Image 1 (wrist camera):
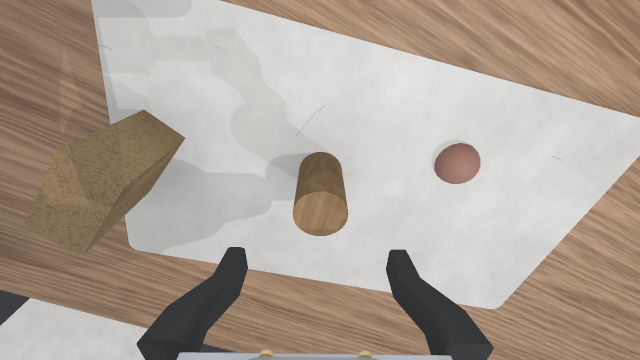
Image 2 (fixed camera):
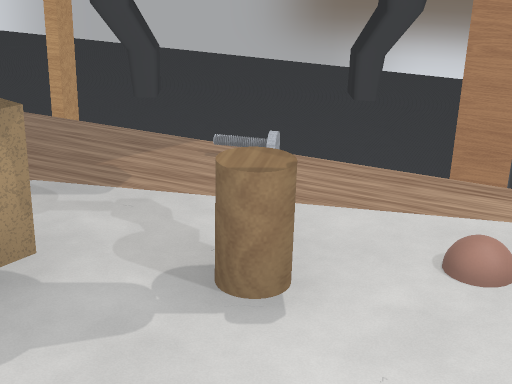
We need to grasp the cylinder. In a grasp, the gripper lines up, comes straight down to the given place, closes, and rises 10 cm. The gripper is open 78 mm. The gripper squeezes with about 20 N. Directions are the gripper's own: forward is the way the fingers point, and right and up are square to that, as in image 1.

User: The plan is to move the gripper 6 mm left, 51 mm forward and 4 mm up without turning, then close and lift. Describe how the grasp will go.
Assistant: It's held firmly, and lifts cleanly.

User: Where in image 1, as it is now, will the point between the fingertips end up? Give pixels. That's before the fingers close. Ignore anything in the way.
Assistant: (309, 201)
